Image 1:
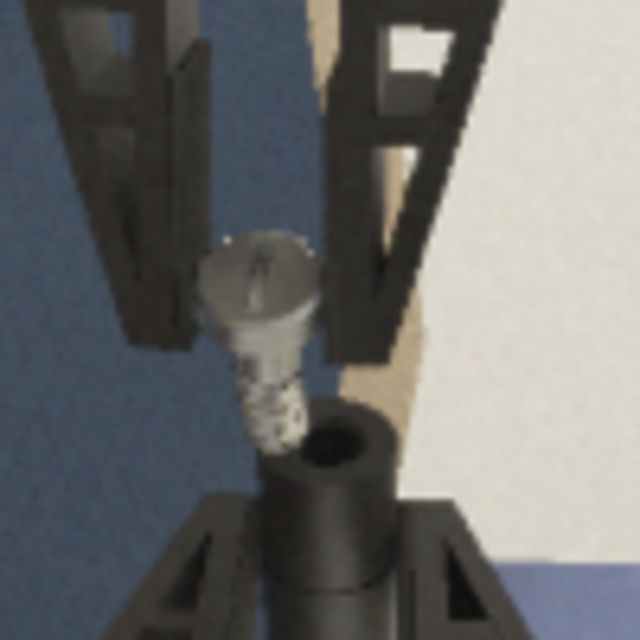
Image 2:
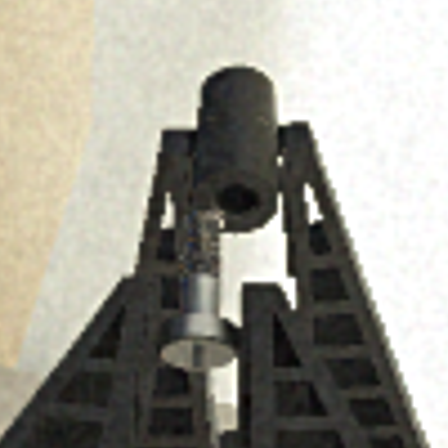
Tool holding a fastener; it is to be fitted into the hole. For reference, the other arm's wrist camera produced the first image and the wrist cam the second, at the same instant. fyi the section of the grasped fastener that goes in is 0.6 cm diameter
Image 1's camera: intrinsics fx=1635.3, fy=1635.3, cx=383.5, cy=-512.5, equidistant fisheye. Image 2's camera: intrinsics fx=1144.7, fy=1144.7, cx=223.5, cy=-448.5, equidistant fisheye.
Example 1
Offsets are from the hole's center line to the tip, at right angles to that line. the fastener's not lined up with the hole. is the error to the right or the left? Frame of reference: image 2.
to the left

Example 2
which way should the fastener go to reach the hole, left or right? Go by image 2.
right

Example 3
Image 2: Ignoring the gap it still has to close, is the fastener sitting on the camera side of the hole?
No

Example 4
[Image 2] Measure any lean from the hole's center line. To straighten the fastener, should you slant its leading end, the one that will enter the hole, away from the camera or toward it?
away

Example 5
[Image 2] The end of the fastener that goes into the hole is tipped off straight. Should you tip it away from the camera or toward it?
away
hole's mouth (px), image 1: [327, 440]
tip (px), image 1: [274, 428]
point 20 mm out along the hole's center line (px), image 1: [325, 278]
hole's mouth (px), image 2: [235, 203]
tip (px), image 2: [203, 221]
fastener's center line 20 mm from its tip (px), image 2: [199, 332]
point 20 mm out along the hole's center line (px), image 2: [233, 291]
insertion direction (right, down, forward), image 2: [0.02, -0.14, 0.99]
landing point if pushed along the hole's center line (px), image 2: [204, 210]
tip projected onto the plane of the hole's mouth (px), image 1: [275, 448]
